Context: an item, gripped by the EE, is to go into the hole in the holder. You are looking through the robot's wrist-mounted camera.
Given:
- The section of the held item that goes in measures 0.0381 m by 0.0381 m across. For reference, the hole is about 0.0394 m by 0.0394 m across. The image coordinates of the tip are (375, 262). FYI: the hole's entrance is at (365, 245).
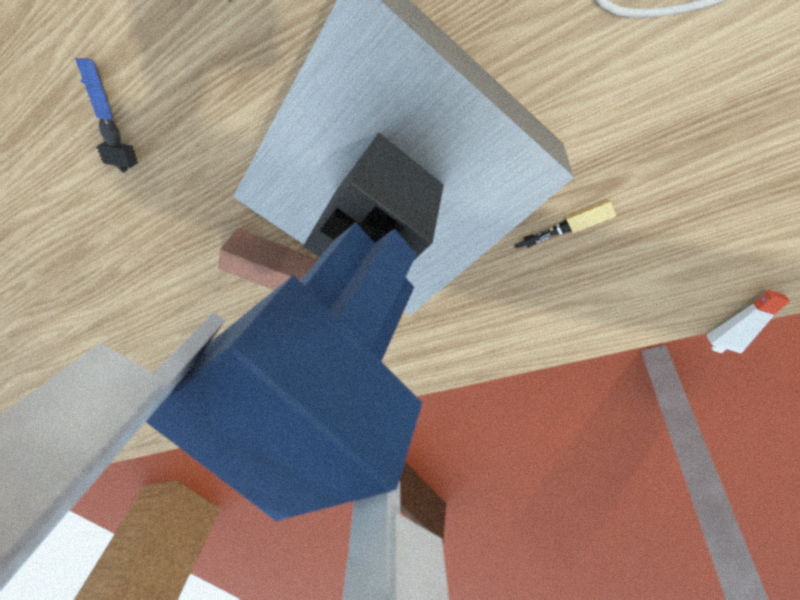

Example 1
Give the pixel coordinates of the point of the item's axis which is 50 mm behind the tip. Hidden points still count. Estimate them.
(330, 334)
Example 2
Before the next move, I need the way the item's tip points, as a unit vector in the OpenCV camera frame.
[0.27, -0.56, 0.78]
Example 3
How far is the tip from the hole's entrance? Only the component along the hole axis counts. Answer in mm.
5.1 mm
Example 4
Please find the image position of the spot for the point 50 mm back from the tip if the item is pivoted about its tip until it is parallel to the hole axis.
(346, 345)
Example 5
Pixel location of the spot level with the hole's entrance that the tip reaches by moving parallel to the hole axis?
(377, 255)
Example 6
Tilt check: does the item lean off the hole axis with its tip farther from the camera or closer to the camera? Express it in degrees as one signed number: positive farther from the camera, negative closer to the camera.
3
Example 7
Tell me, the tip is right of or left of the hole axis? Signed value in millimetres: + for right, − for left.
6.9
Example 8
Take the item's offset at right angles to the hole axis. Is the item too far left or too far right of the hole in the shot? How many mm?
Right, 6.9 mm
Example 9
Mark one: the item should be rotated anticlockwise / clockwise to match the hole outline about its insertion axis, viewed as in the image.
anticlockwise
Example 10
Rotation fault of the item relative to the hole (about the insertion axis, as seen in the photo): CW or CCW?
CW
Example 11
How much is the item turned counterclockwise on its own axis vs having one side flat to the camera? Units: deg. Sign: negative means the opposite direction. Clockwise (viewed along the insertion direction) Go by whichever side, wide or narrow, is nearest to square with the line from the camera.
-19
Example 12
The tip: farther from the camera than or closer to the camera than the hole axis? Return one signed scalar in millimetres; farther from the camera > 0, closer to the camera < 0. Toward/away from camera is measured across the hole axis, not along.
3.0
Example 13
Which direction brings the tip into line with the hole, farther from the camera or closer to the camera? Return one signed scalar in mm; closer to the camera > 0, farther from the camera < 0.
3.0
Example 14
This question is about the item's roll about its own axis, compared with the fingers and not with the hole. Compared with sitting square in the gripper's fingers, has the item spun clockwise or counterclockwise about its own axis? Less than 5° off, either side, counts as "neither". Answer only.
clockwise
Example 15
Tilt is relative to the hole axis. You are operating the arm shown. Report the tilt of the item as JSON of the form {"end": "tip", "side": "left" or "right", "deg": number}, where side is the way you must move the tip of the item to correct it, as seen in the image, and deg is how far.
{"end": "tip", "side": "left", "deg": 7}
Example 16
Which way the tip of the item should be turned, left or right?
It should be turned to the left.
